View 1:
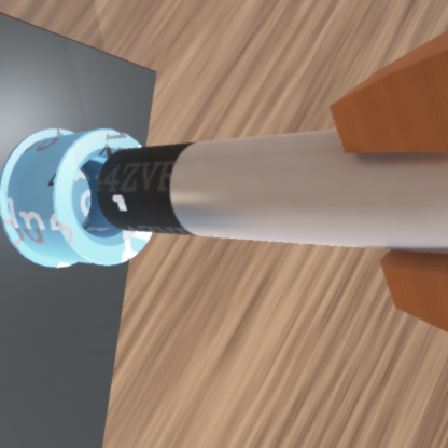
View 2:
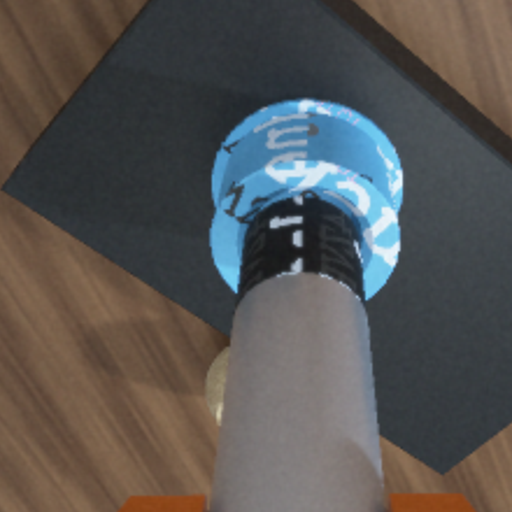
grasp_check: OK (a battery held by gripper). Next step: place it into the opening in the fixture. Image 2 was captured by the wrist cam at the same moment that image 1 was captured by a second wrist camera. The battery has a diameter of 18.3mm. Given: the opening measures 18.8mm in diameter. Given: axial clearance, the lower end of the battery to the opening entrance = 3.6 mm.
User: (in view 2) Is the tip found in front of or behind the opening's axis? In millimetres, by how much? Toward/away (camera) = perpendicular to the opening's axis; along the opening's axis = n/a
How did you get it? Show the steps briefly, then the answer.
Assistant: View 2: tip at (301, 245), opening at (305, 245)
View 1: tip at (127, 189), opening at (109, 196)
Let g be the gap along the axis, d the offset away from view 2's camera, and s the offset to the right in view 2
s ≈ -0.5 mm
In view 2 it looks 0.0 mm out along the axis: 0.55 g + 0.83 d = 0.0
In view 1 it looks 3.8 mm out along the axis: 0.67 g - 0.67 d + 0.32 s = 3.8
Solving: g = 3.6 mm, d = -2.4 mm
So: 2.4 mm in front
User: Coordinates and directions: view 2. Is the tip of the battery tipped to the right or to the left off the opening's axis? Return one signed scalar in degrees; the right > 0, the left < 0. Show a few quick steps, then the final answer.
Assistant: Tip at (301, 245)
30 mm back along its center line: (299, 378)
If it were straight, that would be at (295, 379)
The difference has a component of 4.6 px to the right
At about 8.01 px/mm, that's 4.6 / 8.01 = 0.6 mm
Its tail end leans asin(0.6 / 30) = 1° that way, so its tip points to the left
So: -1
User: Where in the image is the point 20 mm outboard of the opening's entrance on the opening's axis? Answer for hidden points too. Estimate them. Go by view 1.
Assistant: (181, 195)
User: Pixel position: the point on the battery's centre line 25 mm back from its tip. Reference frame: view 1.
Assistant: (227, 188)
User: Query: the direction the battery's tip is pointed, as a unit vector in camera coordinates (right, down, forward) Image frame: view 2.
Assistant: [-0.04, -0.47, 0.88]
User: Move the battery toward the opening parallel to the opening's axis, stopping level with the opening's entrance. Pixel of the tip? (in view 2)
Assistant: (302, 233)
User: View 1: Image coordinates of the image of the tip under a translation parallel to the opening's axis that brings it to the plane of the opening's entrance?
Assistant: (116, 190)
